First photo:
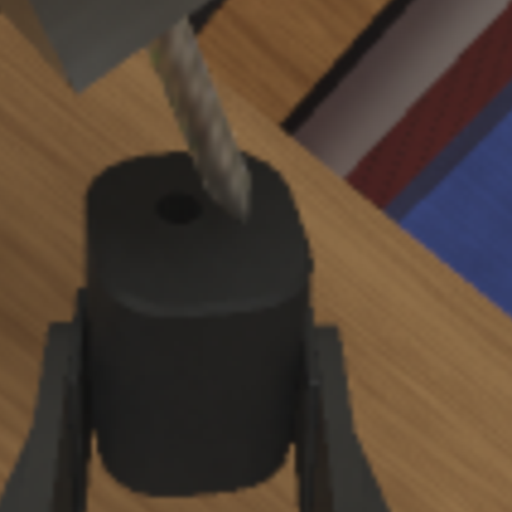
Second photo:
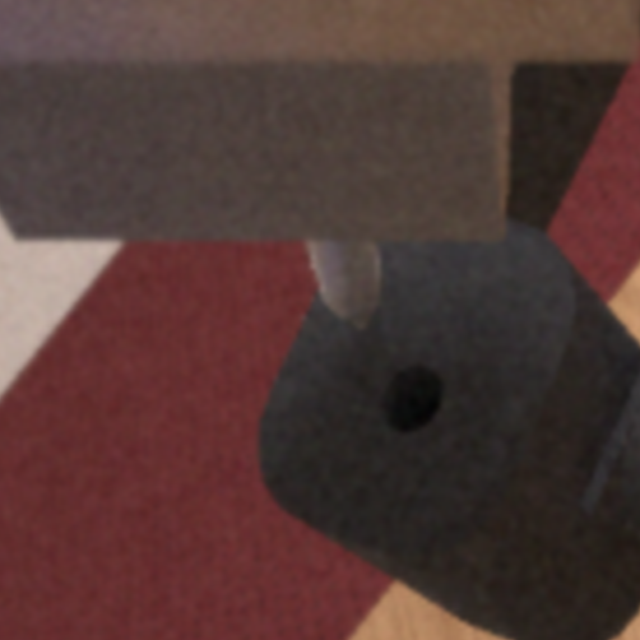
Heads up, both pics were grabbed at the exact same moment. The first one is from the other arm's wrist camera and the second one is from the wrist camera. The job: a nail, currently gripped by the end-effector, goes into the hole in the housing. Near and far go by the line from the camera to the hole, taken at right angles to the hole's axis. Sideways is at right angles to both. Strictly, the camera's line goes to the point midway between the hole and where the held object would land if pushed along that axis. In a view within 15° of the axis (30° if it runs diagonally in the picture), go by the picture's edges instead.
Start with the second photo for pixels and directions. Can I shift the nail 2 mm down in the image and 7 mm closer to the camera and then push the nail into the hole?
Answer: No. Swing the nail's back end 13° down in the image and 16° farther from the camera, pivoting on its tip. Then make that move, and guide it straight in.
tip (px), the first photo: (244, 223)
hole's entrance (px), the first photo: (178, 208)
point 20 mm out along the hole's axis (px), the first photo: (185, 53)
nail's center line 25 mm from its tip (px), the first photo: (180, 67)
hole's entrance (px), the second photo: (411, 398)
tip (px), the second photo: (363, 325)
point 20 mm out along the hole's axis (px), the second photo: (274, 284)
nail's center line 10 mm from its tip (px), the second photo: (347, 265)
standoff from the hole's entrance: 1 mm
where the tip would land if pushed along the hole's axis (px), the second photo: (366, 328)
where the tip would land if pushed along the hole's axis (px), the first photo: (244, 227)

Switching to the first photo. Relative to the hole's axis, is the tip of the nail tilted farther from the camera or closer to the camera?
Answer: farther
